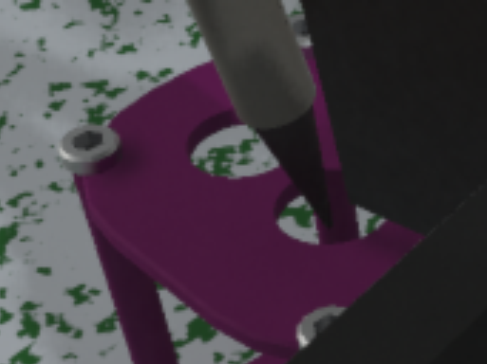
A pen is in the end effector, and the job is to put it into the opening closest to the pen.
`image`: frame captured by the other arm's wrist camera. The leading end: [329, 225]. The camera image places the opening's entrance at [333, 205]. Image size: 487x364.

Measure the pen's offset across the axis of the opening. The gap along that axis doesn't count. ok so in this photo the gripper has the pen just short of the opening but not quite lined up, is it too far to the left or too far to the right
too far to the left
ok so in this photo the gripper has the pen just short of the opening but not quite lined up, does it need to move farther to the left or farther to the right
farther to the right
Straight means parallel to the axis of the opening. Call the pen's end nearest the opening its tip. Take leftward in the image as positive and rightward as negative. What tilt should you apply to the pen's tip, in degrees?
10°
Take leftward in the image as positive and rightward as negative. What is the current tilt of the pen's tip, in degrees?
-10°
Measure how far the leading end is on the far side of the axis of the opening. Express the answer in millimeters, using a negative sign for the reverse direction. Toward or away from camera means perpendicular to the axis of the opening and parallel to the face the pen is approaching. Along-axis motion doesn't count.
-3.2
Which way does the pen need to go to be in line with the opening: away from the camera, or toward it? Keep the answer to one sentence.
It needs to go away from the camera.
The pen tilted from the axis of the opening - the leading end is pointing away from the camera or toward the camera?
away
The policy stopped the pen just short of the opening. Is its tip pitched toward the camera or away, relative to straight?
Its tip is pitched away from the camera.
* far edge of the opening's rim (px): [326, 169]
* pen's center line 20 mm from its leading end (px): [256, 52]
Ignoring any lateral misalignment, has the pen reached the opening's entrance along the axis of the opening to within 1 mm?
yes
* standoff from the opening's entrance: 0.2 mm
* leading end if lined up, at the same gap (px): [332, 203]
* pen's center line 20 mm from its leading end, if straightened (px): [296, 38]
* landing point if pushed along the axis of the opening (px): [329, 227]
